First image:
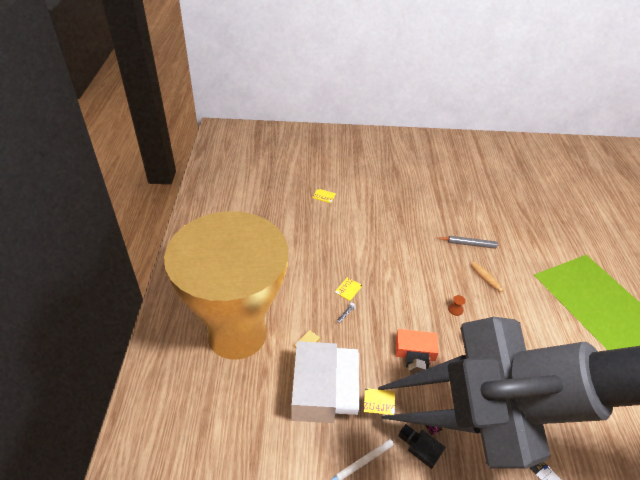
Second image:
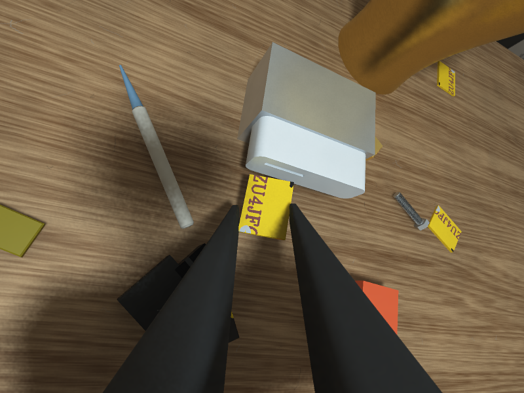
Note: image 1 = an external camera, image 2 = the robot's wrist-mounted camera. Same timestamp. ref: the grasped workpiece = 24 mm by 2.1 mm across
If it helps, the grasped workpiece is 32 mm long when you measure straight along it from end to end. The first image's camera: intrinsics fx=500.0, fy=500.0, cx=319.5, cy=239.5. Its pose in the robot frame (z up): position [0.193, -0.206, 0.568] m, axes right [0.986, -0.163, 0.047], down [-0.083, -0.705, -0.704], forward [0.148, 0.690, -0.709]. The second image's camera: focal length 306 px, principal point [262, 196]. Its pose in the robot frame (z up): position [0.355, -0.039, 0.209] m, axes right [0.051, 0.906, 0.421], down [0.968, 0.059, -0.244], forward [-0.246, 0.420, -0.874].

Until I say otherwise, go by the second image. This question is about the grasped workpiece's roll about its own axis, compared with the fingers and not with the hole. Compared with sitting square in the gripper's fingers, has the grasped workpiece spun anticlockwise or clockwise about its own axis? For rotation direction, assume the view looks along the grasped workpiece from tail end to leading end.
Clockwise

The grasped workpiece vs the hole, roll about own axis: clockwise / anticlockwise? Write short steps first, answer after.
Across its leading end, its midline runs from [249, 174] to [293, 182]
Matched to the hole, that would run from [251, 171] to [290, 185]
So it's rolled about 23° anticlockwise
=> Anticlockwise

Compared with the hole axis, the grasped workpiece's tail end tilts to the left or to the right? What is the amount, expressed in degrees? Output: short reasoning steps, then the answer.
Leading end at [271, 178]
30 mm back along its center line: [262, 232]
If it were straight, that would be at [264, 233]
The difference has a component of 2.3 px to the left
At about 1.99 px/mm, that's 2.3 / 1.99 = 1.2 mm
Its tail end leans asin(1.2 / 30) = 2° that way, so its leading end points to the right
=> 2° left
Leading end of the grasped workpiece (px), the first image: [364, 400]
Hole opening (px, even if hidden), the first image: [358, 393]
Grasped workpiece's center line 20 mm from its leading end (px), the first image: [383, 401]
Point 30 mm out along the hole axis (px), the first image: [385, 394]
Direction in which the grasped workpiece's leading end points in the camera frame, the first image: [-1.00, -0.08, 0.06]
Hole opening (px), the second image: [285, 169]
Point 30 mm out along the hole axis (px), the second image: [278, 222]
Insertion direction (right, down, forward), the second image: [0.13, -0.94, 0.33]
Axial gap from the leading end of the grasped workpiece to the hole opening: 6.8 mm
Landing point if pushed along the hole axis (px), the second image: [273, 167]
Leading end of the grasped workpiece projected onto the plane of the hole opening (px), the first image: [358, 399]

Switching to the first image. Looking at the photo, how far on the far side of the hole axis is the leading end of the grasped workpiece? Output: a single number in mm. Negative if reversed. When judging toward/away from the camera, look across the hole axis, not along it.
-1.9
